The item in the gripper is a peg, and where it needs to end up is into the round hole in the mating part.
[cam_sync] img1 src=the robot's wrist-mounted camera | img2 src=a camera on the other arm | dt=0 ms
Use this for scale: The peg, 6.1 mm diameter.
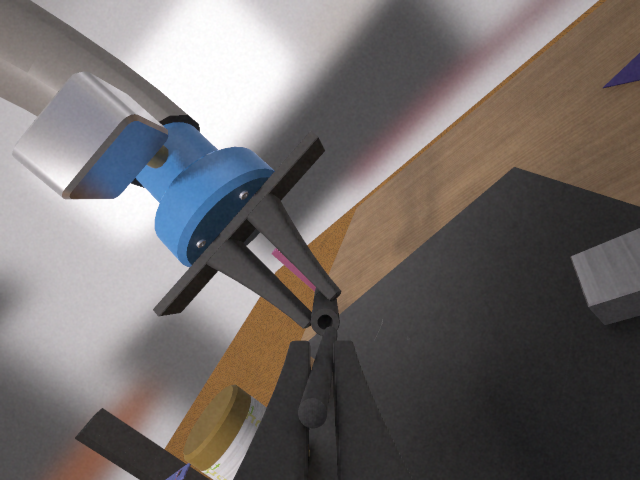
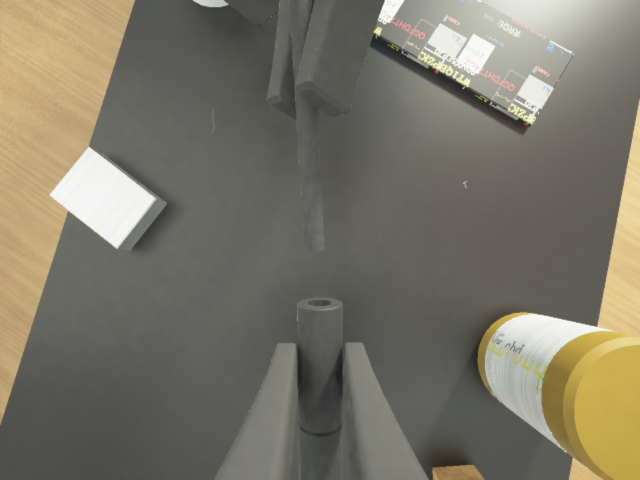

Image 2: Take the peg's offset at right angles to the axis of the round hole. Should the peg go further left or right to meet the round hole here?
right
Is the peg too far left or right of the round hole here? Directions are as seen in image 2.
left
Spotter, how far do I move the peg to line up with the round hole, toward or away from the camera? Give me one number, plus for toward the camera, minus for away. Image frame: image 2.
+2 mm
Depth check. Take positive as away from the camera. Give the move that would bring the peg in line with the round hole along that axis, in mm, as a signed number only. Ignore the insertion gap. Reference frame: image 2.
-2
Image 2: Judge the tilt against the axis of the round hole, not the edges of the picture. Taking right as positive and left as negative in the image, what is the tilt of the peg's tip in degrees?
3°
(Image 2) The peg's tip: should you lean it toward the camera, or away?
toward
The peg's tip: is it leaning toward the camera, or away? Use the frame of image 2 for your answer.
away
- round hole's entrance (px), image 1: [325, 322]
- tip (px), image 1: [330, 333]
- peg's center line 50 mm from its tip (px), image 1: [321, 373]
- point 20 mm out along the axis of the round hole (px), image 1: [325, 336]
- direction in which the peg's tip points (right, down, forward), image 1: [0.08, 0.06, 1.00]
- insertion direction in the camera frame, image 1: [0.02, -0.06, 1.00]
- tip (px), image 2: [314, 249]
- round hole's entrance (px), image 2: [319, 302]
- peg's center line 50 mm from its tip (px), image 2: [304, 72]
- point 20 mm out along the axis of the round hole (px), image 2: [319, 237]
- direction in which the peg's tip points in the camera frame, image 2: [0.05, 0.98, 0.21]
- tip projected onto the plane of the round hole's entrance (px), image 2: [314, 301]
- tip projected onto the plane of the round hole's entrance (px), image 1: [330, 322]
